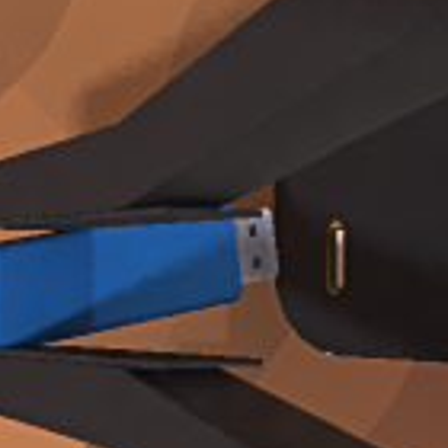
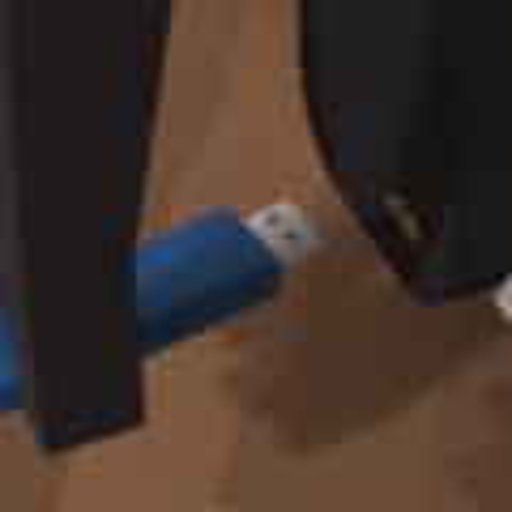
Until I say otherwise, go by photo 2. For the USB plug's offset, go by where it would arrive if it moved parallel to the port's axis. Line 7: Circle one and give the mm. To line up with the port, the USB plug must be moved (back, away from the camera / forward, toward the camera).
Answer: Forward, toward the camera, 0.7 mm
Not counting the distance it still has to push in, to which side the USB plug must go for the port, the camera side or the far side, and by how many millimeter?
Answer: To the camera side, 0.7 mm.
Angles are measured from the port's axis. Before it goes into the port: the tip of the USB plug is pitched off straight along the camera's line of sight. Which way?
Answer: Away from the lens
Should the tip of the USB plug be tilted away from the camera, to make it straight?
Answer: No
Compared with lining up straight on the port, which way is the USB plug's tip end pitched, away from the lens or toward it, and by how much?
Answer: Away from the lens, 6°
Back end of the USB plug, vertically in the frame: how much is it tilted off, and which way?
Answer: 7°, down
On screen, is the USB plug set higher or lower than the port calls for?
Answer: higher
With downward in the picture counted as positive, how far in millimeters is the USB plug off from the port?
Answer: -1.7 mm
